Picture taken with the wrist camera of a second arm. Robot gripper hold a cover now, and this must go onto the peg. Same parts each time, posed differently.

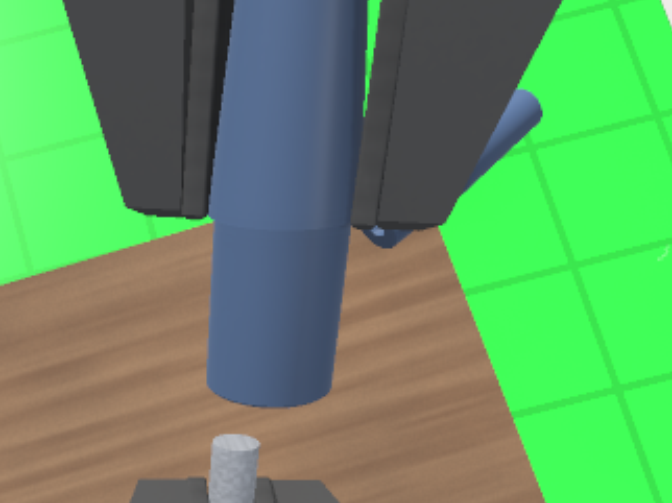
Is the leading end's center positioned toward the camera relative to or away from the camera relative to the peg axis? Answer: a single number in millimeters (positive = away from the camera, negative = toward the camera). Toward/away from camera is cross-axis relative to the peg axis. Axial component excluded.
-2.3

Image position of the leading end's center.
(267, 384)

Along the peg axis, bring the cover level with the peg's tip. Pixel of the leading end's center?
(260, 451)

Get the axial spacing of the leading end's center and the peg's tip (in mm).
7.9

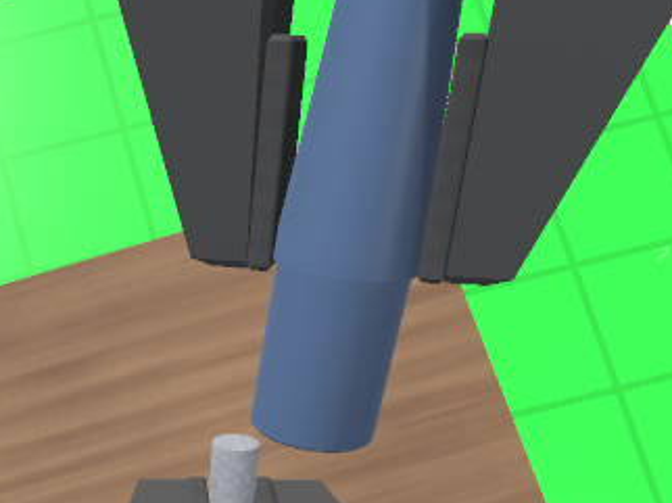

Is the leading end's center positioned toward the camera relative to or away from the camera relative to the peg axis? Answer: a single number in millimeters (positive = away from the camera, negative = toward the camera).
-1.6

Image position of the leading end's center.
(310, 428)

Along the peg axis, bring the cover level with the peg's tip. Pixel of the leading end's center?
(307, 453)

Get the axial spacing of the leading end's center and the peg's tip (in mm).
3.1

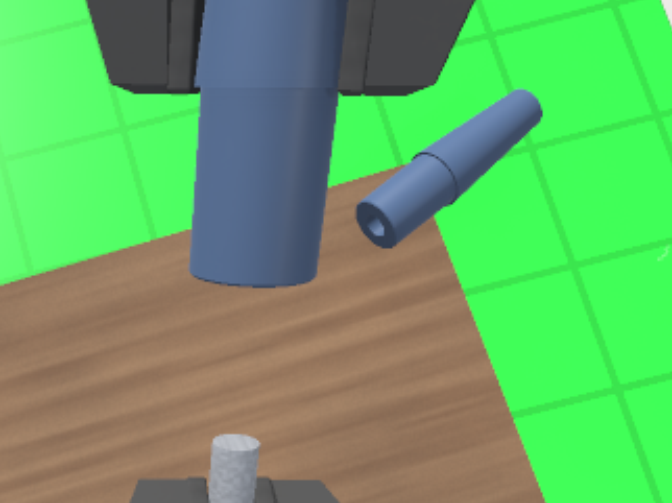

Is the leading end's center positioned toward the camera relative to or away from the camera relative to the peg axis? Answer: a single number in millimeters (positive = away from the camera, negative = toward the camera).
0.0

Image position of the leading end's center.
(251, 274)

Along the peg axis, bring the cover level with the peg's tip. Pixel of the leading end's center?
(236, 442)

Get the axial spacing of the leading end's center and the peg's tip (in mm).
19.2

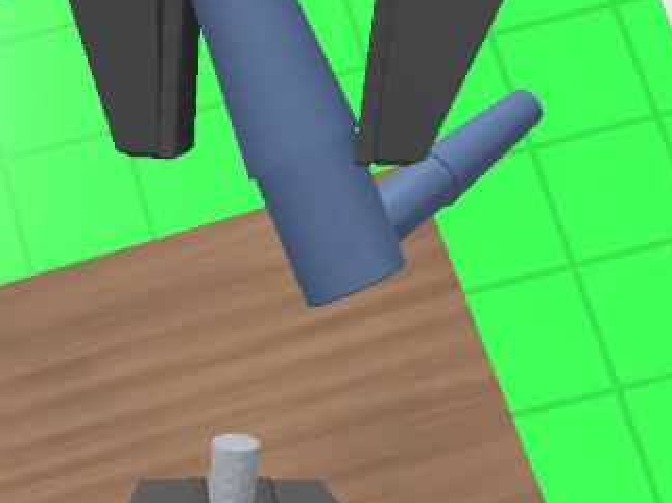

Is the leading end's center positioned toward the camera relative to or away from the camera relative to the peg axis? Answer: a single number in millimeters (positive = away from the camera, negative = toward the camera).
27.5

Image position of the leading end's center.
(356, 285)

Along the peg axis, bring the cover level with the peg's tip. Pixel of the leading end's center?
(342, 380)

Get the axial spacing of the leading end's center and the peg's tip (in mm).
13.0

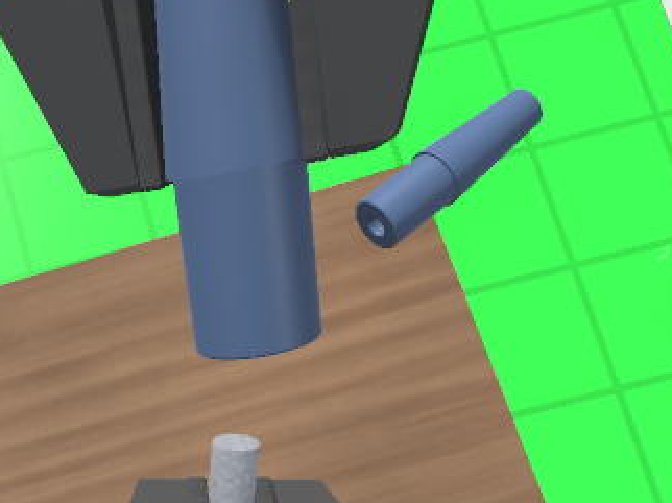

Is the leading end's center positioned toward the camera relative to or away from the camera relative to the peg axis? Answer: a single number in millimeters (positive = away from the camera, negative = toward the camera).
-1.5

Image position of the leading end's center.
(258, 342)

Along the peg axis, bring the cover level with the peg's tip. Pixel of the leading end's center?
(247, 448)

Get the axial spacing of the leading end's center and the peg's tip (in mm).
12.3

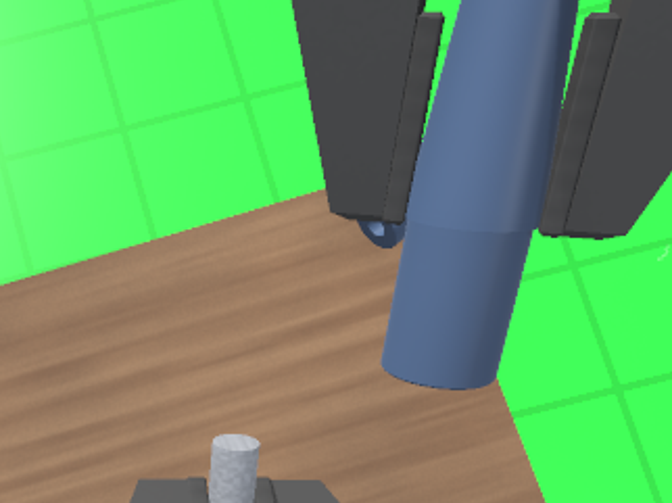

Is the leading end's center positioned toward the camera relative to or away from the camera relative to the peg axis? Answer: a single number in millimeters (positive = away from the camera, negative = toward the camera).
17.8

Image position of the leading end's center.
(436, 371)

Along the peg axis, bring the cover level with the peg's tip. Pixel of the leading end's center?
(429, 412)

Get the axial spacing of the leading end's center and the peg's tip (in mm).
5.4

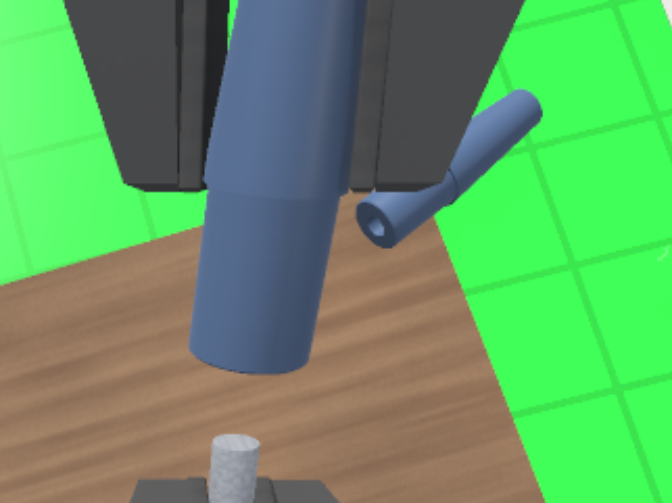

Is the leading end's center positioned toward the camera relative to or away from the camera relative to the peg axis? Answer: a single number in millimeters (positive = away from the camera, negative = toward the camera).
1.3

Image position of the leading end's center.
(247, 353)

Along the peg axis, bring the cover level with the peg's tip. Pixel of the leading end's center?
(239, 438)

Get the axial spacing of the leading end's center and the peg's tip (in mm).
10.2

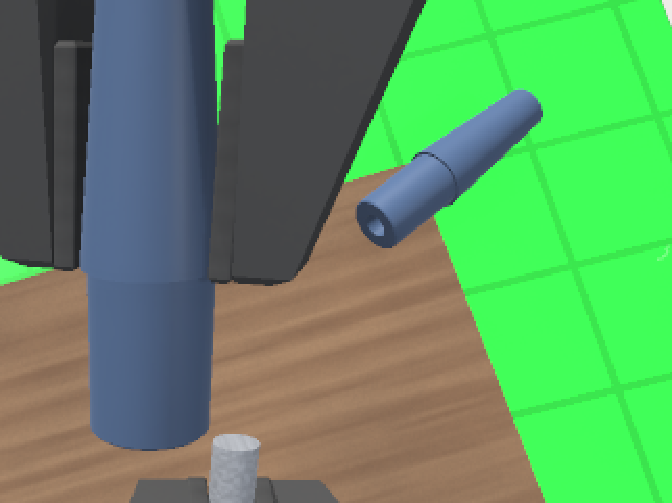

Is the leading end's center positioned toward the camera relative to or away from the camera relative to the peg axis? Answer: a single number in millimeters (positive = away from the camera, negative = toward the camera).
-3.3

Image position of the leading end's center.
(149, 426)

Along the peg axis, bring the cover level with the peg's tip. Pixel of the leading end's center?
(148, 447)

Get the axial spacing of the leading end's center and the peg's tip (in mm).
2.5
